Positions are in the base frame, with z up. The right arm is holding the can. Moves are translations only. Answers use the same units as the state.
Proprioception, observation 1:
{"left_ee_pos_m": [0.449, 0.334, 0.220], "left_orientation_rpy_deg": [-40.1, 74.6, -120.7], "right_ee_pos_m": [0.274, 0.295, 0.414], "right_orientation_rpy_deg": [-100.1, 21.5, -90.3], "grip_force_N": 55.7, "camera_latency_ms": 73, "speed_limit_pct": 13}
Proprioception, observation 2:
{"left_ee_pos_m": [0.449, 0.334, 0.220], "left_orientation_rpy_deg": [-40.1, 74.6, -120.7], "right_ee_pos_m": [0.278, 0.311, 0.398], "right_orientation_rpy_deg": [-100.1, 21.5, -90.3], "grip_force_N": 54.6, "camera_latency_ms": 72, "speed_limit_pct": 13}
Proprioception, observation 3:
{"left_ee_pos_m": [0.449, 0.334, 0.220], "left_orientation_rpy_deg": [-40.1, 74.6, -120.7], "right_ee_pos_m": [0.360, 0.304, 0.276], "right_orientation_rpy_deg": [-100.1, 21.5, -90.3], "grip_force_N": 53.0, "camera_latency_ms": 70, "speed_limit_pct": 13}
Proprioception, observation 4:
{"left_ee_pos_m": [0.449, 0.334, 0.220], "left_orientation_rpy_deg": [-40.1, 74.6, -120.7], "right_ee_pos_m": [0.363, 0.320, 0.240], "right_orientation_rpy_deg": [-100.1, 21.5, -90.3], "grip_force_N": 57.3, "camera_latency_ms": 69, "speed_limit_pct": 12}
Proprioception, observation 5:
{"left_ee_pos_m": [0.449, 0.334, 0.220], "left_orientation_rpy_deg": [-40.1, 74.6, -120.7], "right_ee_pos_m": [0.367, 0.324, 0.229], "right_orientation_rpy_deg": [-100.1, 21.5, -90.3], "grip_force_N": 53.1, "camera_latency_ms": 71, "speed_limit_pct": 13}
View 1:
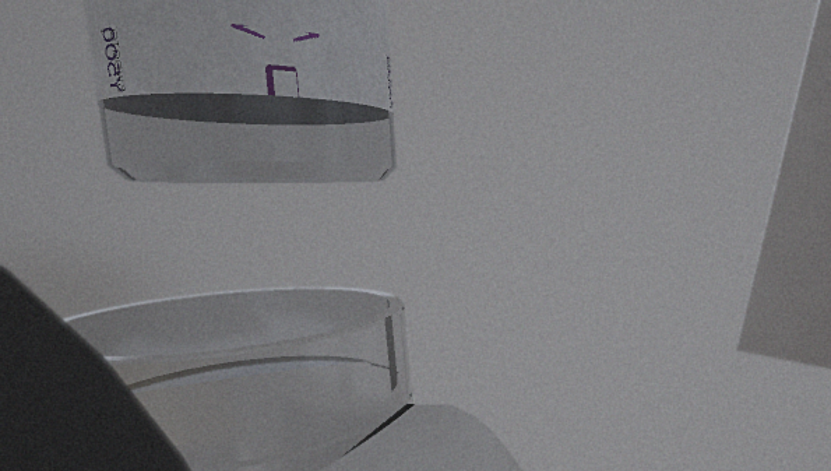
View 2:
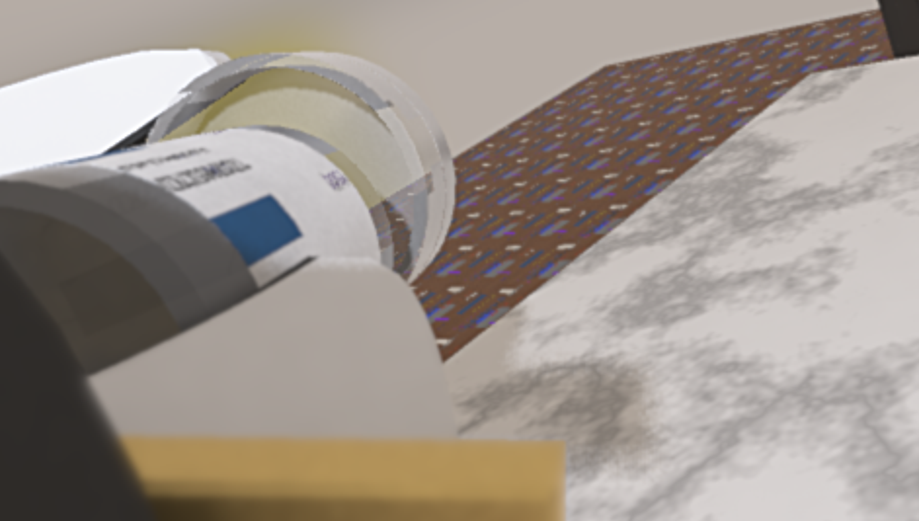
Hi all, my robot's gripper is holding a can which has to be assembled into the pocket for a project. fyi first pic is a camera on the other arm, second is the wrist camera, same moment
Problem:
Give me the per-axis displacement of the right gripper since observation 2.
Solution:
[0.089, 0.013, -0.169]
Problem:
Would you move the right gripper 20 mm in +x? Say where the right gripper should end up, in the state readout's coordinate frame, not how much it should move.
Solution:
[0.387, 0.324, 0.229]
